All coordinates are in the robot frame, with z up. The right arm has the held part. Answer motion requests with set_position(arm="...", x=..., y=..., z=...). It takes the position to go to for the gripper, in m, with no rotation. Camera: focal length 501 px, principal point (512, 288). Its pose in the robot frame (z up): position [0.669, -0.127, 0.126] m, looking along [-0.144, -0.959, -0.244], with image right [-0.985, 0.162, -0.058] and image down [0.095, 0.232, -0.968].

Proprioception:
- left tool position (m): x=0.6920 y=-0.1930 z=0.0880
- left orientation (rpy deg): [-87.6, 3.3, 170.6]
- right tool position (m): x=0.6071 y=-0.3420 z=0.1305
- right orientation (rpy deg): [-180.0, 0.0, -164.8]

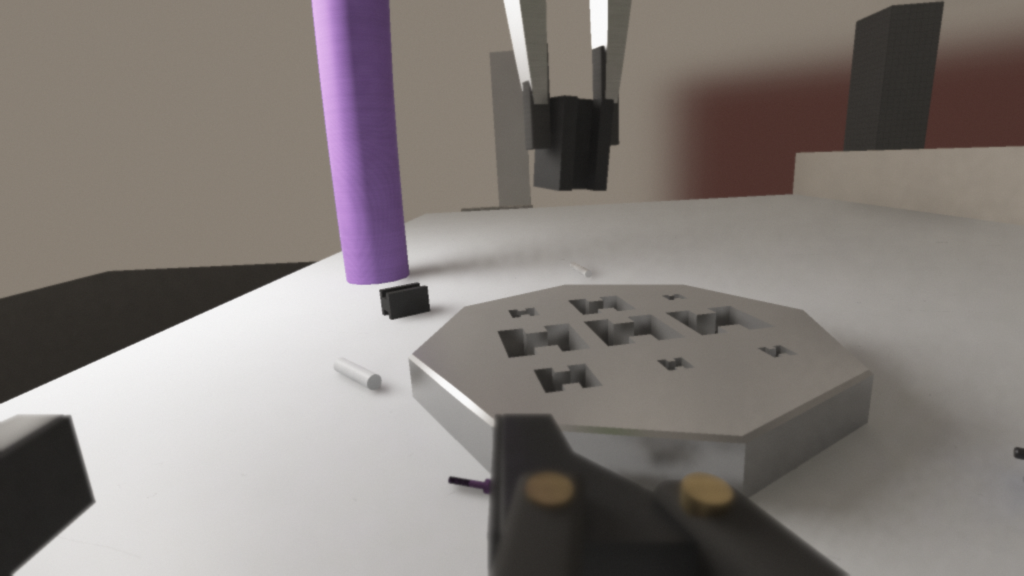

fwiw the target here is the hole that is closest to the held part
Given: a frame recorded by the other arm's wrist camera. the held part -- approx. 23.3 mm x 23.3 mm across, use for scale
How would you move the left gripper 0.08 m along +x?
set_position(arm="left", x=0.7720, y=-0.1930, z=0.0880)

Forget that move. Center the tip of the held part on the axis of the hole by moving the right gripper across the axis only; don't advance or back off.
set_position(arm="right", x=0.6119, y=-0.3387, z=0.1305)

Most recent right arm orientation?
[-180.0, 0.0, -164.8]
